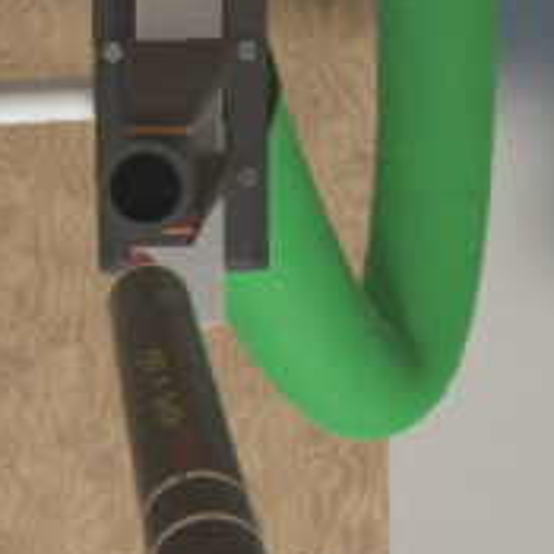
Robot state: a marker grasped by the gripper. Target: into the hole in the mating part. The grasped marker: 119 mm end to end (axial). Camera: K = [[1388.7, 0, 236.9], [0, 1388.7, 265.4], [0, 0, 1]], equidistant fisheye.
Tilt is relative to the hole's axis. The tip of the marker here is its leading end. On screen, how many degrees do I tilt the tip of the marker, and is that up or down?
9°, down
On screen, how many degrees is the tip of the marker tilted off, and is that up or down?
9°, up
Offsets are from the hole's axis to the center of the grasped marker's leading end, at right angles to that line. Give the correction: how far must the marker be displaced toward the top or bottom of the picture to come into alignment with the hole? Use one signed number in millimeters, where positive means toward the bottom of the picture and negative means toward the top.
-6 mm
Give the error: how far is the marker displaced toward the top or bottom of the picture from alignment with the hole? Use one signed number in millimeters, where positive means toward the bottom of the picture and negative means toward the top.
+6 mm
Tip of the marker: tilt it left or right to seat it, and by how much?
Right by 8°
